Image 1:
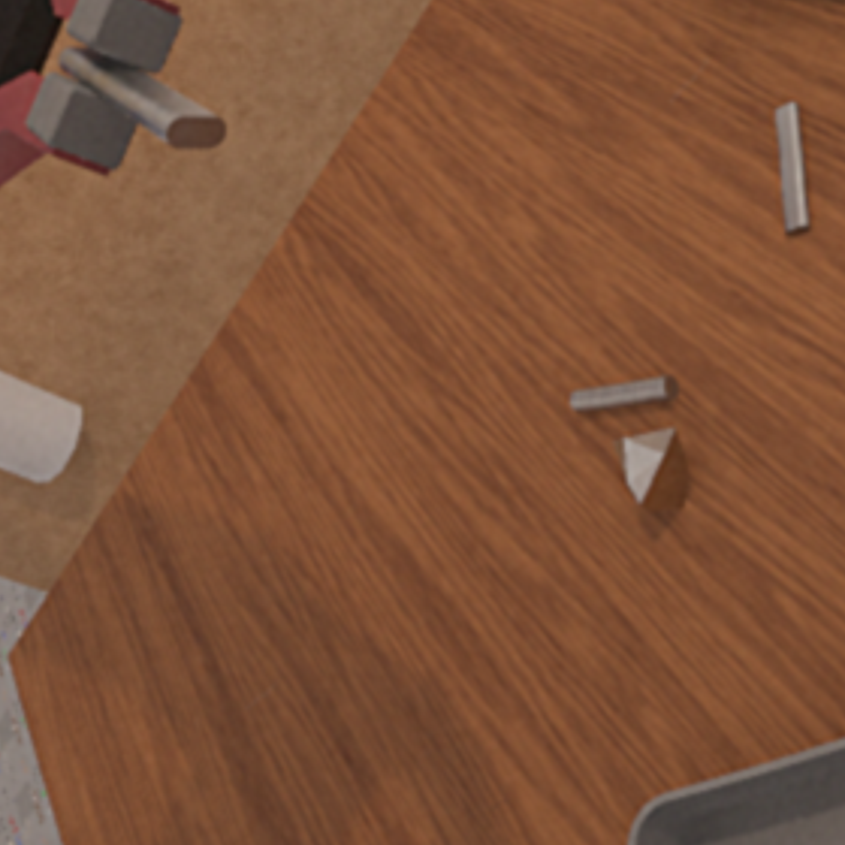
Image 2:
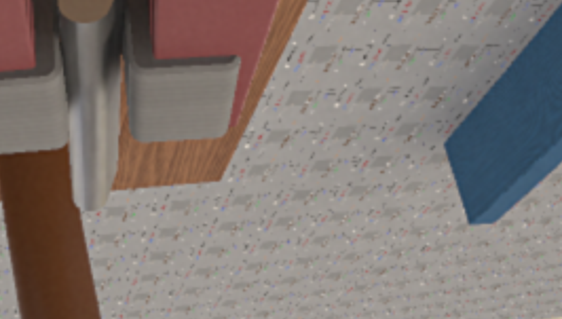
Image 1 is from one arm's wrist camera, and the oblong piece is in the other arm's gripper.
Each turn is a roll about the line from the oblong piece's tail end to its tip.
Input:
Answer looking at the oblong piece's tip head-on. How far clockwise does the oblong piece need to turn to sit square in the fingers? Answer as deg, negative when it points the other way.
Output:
21
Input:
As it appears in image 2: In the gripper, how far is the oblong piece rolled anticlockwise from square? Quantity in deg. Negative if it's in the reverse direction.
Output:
-21
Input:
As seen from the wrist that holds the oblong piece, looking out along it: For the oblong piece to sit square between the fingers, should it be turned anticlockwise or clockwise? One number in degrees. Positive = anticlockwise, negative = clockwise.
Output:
21
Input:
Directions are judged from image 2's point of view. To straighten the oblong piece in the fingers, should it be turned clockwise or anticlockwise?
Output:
Anticlockwise
